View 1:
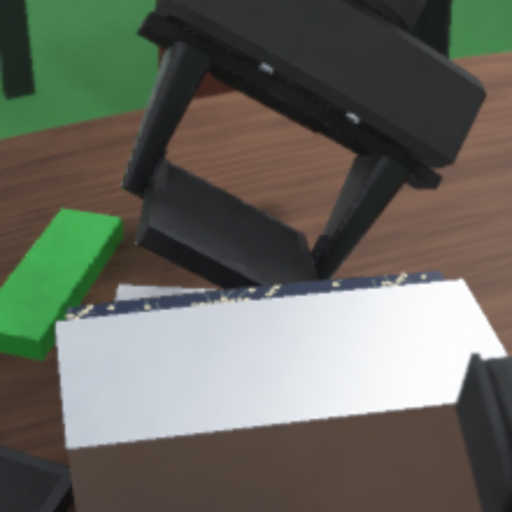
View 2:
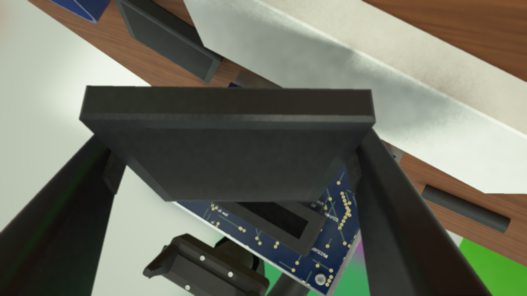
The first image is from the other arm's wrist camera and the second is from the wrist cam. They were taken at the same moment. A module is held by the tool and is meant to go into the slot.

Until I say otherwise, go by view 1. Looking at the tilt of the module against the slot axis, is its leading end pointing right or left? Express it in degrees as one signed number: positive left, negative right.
5

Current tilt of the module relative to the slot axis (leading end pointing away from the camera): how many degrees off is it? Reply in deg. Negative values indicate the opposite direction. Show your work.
Leading end at (234, 281)
50 mm back along its center line: (229, 226)
If it were straight, that would be at (205, 195)
The difference has a component of 33.9 px away from the camera
At about 2.4 px/mm, that's 33.9 / 2.4 = 14.1 mm
Its rear end leans asin(14.1 / 50) = 16° that way, so its leading end points towards the camera
So: -16

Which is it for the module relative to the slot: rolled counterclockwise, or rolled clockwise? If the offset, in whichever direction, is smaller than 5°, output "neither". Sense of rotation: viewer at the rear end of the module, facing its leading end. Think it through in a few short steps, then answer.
Across its leading end, its midline runs from (144, 234) to (319, 326)
Matched to the slot, that would run from (132, 283) to (334, 279)
So it's rolled about 31° counterclockwise
So: counterclockwise

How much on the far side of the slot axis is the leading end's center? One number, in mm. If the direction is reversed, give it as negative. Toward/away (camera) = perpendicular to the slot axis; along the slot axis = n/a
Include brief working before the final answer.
View 1: leading end at (234, 281), slot at (234, 315)
View 2: leading end at (241, 192), slot at (245, 196)
Let g be the gap along the axis, d the offset away from view 1's camera, and s the offset to the right in view 1
s ≈ 3.0 mm
In view 1 it looks 9.8 mm out along the axis: 0.65 g - 0.76 d + 0.01 s = 9.8
In view 2 it looks -1.2 mm across the axis (down is positive): -0.91 d + 0.42 s = -1.2
Solving: g = 18.2 mm, d = 2.7 mm
So: 2.7
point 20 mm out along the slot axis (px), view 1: (221, 274)
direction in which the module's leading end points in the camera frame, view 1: [-0.03, 0.50, -0.87]
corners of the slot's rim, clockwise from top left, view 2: (197, 159), (308, 221), (299, 239), (188, 175)
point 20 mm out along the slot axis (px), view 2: (231, 192)
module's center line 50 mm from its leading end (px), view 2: (236, 148)
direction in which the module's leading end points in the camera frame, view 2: [-0.04, 0.38, 0.93]
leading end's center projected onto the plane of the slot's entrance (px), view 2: (253, 197)
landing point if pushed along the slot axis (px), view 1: (246, 319)

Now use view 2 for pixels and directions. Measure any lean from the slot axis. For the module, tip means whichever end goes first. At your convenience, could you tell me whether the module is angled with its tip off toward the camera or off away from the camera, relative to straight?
Away

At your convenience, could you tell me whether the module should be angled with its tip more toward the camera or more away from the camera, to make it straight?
Toward
